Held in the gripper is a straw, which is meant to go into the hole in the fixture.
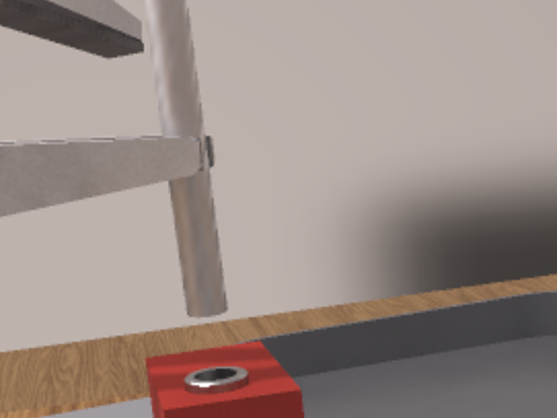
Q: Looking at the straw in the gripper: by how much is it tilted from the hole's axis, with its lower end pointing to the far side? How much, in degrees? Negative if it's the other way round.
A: +3
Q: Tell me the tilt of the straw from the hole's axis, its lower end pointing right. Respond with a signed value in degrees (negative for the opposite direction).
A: +1
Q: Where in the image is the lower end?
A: x=207, y=311
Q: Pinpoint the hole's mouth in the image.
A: x=215, y=374
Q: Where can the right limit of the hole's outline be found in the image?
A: x=237, y=372
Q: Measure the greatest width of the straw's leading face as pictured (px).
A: 41 px
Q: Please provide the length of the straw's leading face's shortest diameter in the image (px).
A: 10 px
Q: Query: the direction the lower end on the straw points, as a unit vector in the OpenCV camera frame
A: [0.16, 0.96, 0.25]
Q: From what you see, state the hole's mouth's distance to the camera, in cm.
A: 24.8 cm
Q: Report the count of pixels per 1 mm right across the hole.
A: 4.6
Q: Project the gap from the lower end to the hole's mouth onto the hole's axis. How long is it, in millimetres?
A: 14.2 mm
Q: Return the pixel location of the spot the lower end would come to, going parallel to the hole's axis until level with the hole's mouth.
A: x=215, y=374
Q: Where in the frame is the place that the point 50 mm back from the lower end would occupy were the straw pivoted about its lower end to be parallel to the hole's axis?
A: x=178, y=78
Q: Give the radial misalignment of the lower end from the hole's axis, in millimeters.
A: 0.1 mm
